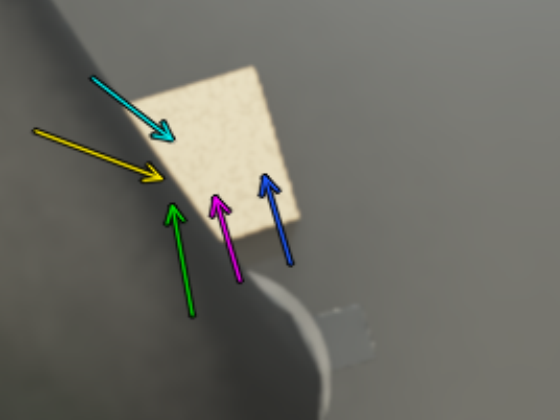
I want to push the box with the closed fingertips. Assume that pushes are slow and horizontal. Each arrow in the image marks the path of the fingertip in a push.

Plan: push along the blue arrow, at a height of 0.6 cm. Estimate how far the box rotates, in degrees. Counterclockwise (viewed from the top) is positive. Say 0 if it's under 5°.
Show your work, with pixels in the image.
The push goes from (290, 263) to (264, 177).
In the image, it goes mostly up.
The center of mass is at (204, 165).
The push's line passes right of the center of mass.
Pushing up, right of the center of mass, turns it counterclockwise.
Answer: 15
